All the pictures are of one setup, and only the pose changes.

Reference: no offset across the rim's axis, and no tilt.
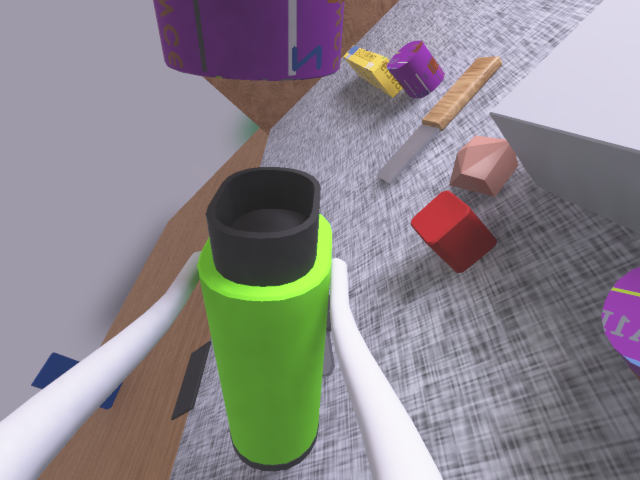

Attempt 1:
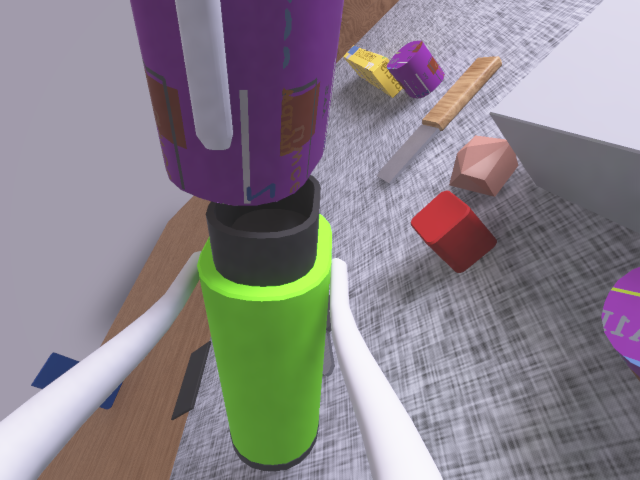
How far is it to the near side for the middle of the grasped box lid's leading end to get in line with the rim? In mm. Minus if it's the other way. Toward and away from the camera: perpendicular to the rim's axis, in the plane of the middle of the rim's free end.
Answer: 2.8
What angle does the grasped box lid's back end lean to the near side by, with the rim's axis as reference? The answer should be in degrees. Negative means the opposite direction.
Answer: 8
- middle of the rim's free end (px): (267, 196)
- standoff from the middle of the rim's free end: 9.0 mm

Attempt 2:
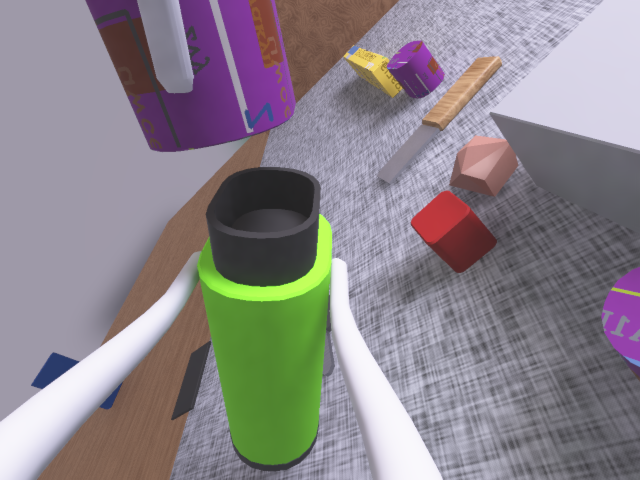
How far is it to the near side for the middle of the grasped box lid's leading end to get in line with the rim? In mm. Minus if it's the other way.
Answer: 5.4
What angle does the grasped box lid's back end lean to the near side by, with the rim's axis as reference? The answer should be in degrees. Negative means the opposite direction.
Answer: -7
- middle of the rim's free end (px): (267, 196)
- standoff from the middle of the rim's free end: 15.2 mm

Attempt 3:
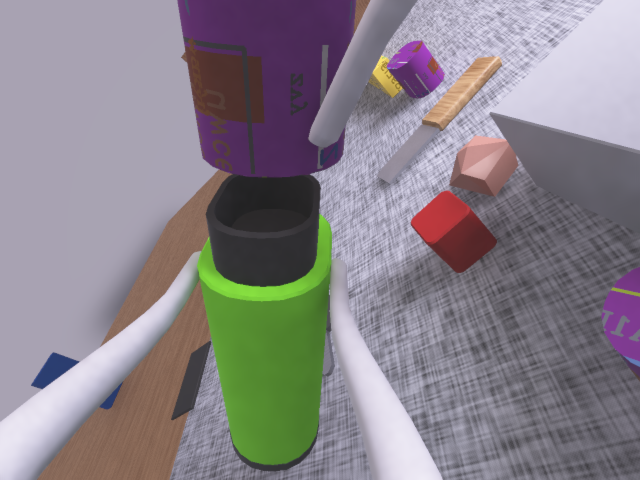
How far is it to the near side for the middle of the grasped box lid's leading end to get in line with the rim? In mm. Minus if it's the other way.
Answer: 3.7
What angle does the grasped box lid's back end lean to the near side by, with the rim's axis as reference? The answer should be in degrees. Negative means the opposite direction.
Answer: 0
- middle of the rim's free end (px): (267, 196)
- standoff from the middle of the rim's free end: 11.8 mm

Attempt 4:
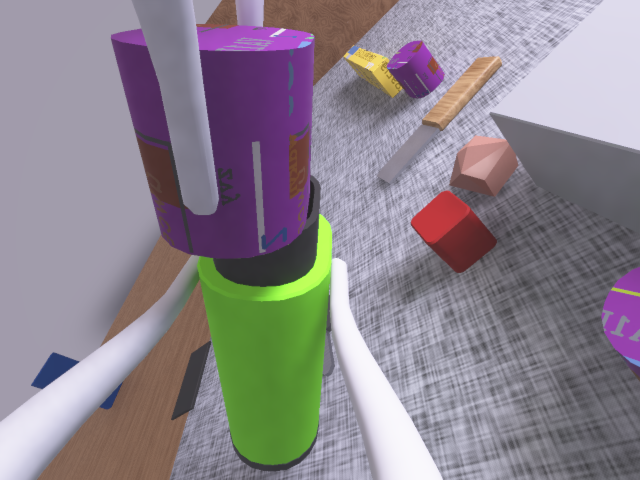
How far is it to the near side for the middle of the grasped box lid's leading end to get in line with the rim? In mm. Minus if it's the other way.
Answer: -3.6
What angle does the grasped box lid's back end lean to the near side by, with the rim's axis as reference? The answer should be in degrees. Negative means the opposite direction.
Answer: 0
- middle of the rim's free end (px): (267, 196)
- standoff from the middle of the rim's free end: 0.2 mm

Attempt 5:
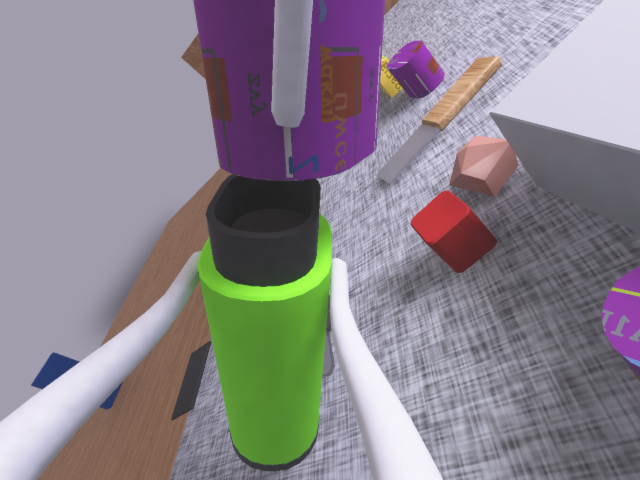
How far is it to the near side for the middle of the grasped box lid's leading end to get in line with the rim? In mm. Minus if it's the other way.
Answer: 1.9
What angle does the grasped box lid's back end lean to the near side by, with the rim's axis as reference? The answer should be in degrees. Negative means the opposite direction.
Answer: -7
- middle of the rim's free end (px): (267, 196)
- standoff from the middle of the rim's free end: 9.6 mm
